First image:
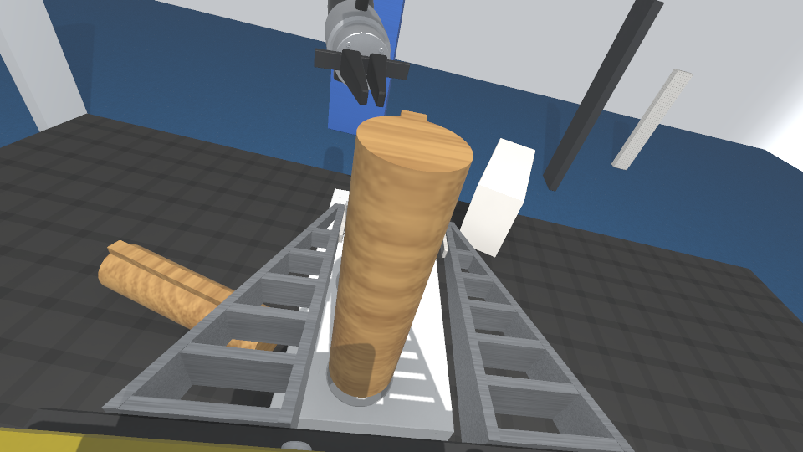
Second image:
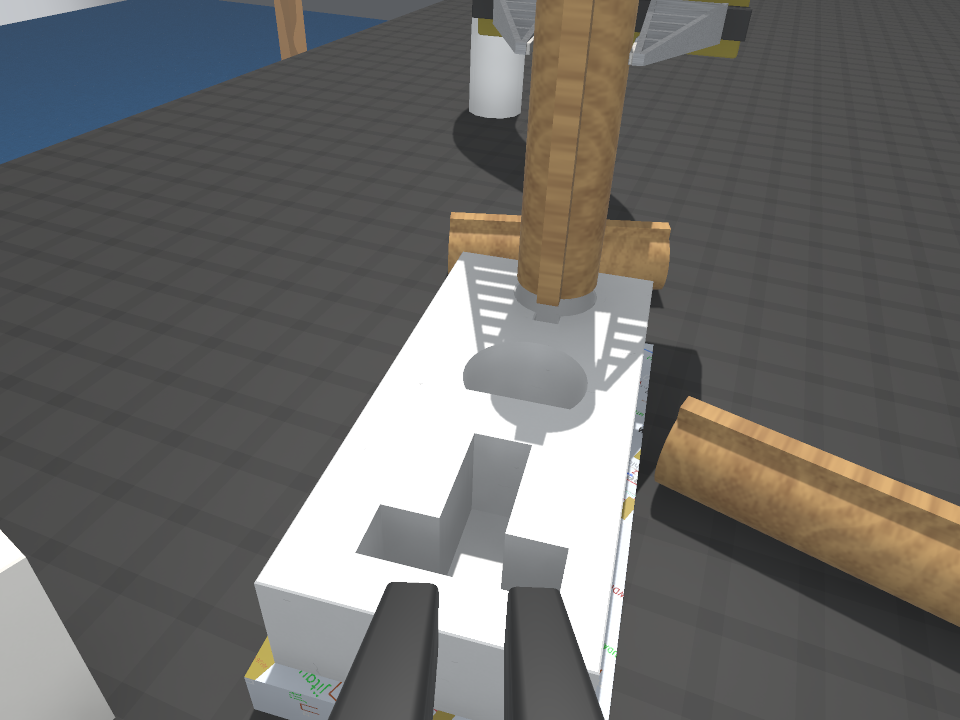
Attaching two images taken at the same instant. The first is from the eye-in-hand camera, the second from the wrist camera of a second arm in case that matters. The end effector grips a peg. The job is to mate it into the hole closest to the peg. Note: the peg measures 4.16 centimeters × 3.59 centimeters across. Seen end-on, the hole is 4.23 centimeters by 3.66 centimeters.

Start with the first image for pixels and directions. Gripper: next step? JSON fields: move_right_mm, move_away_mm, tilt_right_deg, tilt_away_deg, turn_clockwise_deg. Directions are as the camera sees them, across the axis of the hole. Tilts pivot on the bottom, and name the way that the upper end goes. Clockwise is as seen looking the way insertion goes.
{"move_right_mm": 0.1, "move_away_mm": -0.1, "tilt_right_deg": 0, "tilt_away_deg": 0, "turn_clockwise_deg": 0}
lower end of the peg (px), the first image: (362, 363)
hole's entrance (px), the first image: (360, 371)
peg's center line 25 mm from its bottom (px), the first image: (368, 338)
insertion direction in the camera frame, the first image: [-0.19, 0.76, 0.62]
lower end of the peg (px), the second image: (557, 278)
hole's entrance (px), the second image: (555, 293)
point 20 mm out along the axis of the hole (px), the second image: (559, 254)
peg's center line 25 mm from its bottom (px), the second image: (562, 227)
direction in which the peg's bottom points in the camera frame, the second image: [-0.03, 0.81, 0.59]
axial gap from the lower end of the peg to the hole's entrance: 8.1 mm
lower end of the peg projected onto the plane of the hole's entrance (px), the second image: (555, 293)
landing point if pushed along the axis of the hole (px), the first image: (360, 371)
